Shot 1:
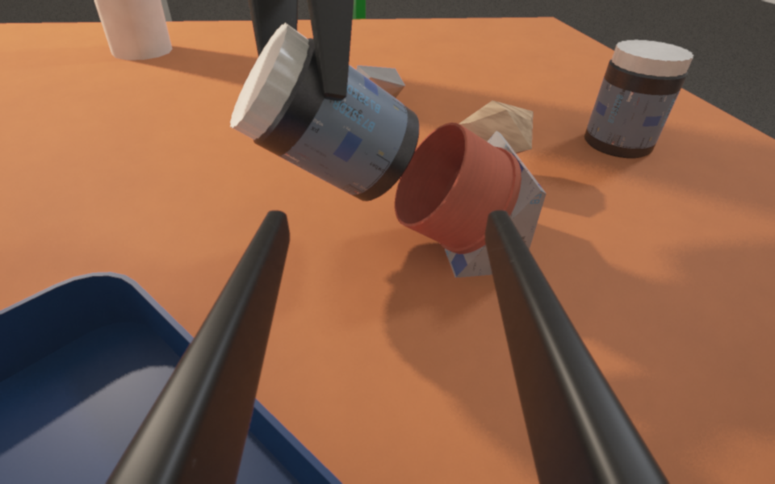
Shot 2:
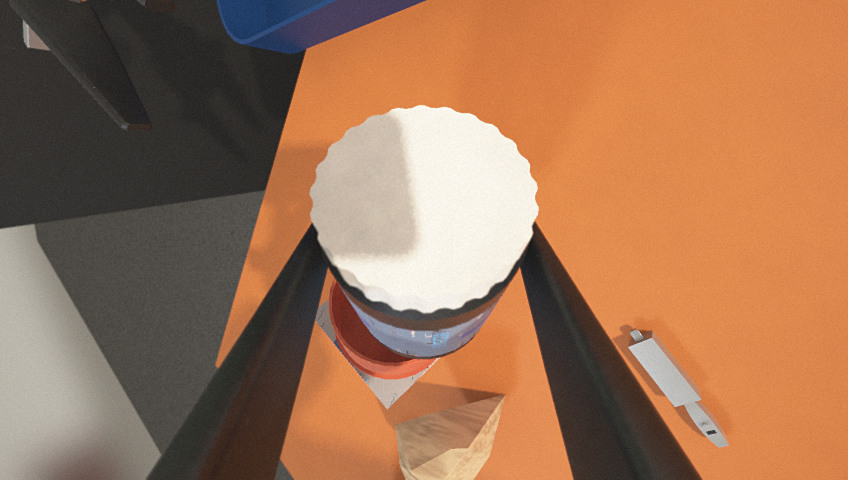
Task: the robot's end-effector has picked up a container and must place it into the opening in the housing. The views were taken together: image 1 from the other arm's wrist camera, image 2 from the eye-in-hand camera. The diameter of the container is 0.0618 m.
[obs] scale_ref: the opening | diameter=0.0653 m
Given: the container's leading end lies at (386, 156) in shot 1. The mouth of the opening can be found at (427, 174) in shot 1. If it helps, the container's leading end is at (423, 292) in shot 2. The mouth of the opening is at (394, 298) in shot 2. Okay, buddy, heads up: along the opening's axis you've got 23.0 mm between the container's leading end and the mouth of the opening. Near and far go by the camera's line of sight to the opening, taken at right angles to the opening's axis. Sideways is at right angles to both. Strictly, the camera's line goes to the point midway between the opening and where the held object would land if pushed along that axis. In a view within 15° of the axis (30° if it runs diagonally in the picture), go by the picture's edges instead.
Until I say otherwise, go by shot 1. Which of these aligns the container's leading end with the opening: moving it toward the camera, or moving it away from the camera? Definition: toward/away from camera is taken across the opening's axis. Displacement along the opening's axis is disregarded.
Toward

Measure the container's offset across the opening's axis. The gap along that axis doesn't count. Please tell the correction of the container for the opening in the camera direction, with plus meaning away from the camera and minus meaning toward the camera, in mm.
-14 mm

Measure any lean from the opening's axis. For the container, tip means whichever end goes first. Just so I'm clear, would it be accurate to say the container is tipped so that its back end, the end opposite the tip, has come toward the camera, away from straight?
Yes

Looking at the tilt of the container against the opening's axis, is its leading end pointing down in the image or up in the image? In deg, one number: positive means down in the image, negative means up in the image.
3

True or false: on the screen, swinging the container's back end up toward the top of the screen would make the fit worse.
True
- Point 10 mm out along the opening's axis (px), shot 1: (414, 166)
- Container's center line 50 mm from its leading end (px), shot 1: (317, 113)
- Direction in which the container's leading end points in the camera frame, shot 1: [0.76, 0.38, 0.52]
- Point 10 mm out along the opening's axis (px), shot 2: (394, 292)
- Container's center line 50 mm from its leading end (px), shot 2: (423, 247)
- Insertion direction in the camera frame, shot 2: [-0.09, 0.45, 0.89]
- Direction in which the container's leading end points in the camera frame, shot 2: [0.00, 0.44, 0.90]
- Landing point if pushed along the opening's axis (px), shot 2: (420, 306)
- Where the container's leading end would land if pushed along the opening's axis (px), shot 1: (416, 173)

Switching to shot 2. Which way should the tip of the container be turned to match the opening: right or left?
Left

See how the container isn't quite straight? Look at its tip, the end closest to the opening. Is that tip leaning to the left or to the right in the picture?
Right
